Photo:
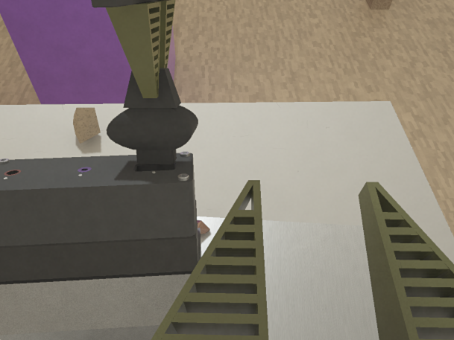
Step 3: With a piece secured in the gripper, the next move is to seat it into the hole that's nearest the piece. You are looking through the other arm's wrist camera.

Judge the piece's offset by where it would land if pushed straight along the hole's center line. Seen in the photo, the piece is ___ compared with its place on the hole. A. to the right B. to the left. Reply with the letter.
A
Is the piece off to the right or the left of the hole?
It's off to the right.
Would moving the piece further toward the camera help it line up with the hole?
Yes
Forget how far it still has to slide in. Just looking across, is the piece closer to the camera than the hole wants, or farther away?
farther away
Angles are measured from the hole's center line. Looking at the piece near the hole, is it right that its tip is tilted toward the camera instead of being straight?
Yes
